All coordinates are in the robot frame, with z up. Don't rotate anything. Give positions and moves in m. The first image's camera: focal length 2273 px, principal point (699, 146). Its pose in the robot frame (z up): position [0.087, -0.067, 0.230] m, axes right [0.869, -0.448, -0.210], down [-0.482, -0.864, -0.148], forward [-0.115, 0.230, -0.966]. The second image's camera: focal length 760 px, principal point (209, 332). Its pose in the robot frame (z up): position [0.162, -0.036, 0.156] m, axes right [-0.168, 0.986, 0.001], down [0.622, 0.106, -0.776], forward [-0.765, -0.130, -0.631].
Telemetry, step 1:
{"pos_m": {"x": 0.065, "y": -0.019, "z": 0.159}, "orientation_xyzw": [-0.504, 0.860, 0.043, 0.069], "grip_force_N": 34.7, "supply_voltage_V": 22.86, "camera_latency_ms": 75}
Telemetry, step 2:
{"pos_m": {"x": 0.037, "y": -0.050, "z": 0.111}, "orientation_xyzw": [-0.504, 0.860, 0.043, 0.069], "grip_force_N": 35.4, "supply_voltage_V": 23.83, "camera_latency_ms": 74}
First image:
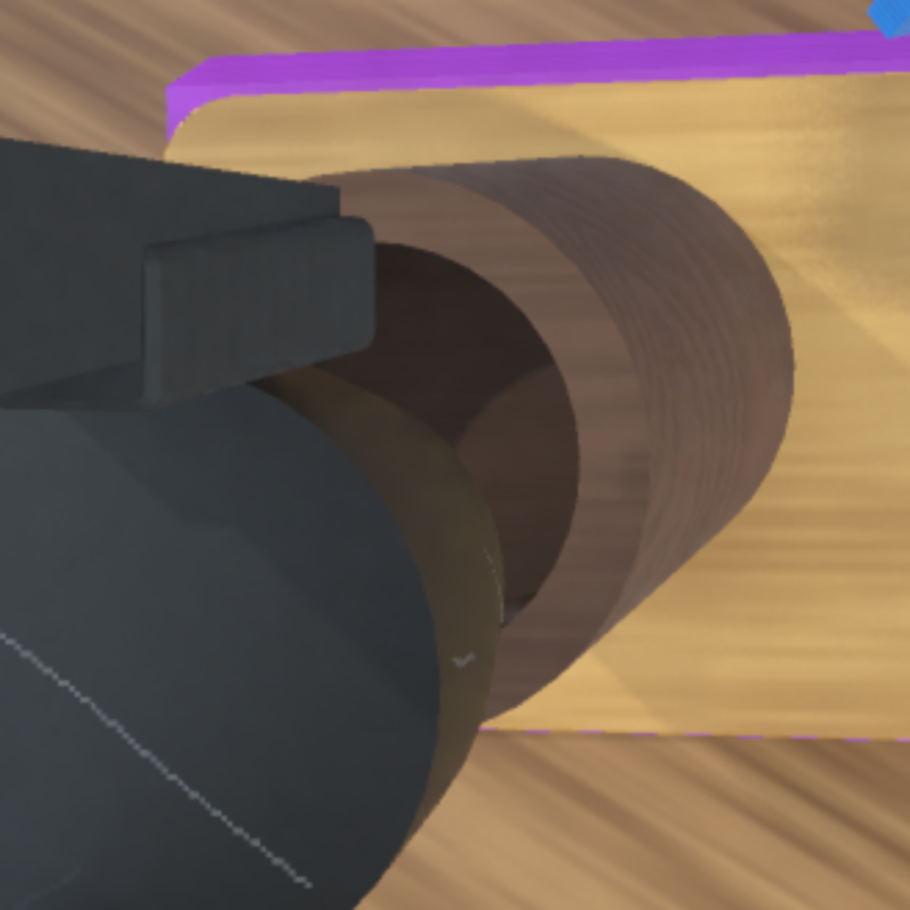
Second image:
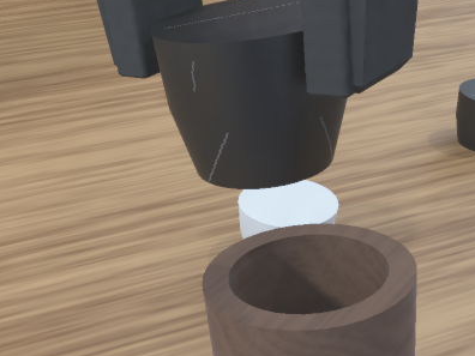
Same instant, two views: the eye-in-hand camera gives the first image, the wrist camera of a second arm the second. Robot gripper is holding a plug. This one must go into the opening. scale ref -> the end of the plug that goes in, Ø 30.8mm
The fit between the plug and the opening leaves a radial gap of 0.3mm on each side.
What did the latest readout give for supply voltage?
23.83 V
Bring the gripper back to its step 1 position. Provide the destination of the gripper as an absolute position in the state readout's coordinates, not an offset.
{"x": 0.065, "y": -0.019, "z": 0.159}
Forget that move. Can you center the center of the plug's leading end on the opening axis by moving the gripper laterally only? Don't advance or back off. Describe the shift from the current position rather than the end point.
{"x": -0.003, "y": 0.006, "z": 0.001}
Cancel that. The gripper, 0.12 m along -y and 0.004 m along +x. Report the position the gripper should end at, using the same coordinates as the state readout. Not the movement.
{"x": 0.041, "y": -0.170, "z": 0.111}
